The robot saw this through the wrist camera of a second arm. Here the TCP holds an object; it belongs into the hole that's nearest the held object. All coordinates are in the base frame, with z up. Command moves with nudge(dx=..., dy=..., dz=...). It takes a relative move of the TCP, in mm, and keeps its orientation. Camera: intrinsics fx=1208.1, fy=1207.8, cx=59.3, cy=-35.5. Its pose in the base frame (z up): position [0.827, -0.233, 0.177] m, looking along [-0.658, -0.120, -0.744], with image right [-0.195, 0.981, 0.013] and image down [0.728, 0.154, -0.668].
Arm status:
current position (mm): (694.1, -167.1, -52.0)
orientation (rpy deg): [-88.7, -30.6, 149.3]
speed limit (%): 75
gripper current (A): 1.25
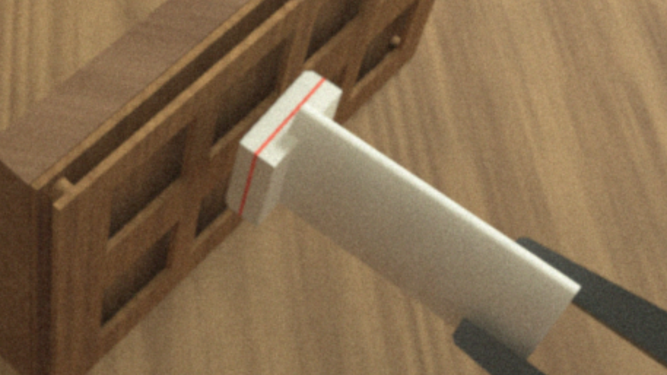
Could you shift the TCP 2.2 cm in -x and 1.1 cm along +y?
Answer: nudge(dx=-22.0, dy=11.0, dz=0.0)
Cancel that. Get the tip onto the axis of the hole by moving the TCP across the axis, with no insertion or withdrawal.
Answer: nudge(dx=-6.6, dy=4.5, dz=-1.3)
